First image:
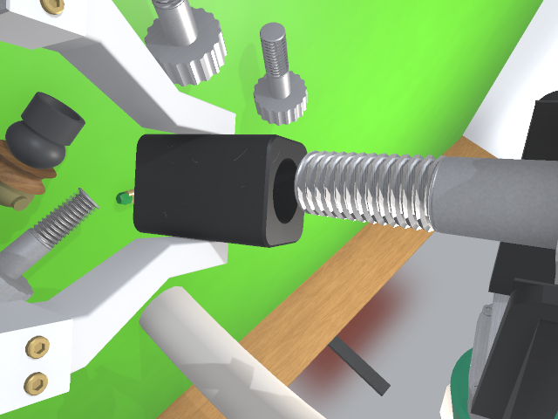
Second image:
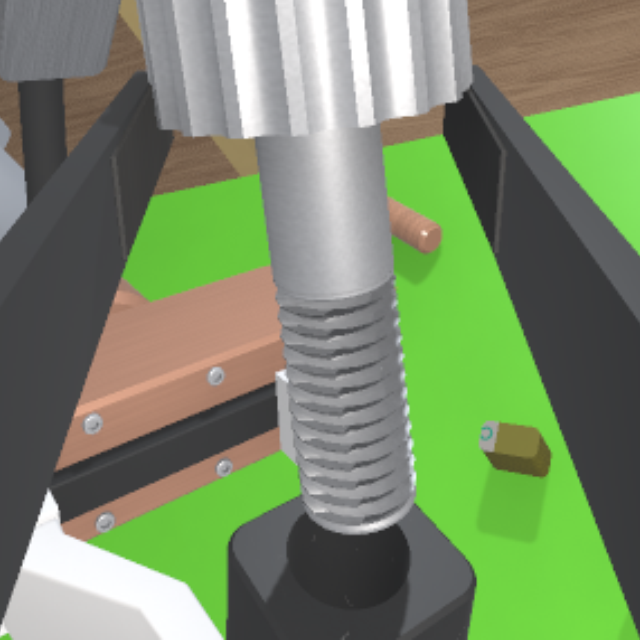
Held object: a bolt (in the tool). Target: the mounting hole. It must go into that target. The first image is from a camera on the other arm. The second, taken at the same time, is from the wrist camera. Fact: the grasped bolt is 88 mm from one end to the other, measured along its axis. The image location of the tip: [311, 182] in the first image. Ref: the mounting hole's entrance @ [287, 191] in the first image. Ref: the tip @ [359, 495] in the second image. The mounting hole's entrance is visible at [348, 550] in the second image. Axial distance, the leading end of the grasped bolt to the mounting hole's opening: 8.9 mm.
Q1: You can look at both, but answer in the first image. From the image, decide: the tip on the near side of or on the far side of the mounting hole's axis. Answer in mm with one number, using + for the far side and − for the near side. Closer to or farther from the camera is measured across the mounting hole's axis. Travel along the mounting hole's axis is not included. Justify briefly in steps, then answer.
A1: The first image: tip at [311, 182], mounting hole at [287, 191]
The second image: tip at [359, 495], mounting hole at [348, 550]
Let g be the gap along the axis, d the offset away from the first image's camera, and s the offset downward in the first image
s ≈ -3.0 mm
In the first image it looks 7.4 mm out along the axis: 0.92 g + 0.4 d = 7.4
In the second image it looks 8.3 mm out along the axis: 0.64 g - 0.57 d - 0.51 s = 8.3
Solving: g = 8.9 mm, d = -1.9 mm
Final answer: -1.9
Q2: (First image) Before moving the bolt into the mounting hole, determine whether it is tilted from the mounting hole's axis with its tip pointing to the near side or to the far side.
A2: Far side
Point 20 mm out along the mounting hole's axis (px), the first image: [347, 194]
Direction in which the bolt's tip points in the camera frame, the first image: [-0.78, -0.11, 0.61]
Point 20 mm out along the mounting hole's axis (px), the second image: [356, 458]
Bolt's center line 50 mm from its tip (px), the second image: [326, 214]
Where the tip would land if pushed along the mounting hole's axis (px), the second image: [355, 534]
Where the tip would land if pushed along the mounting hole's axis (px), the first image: [285, 181]
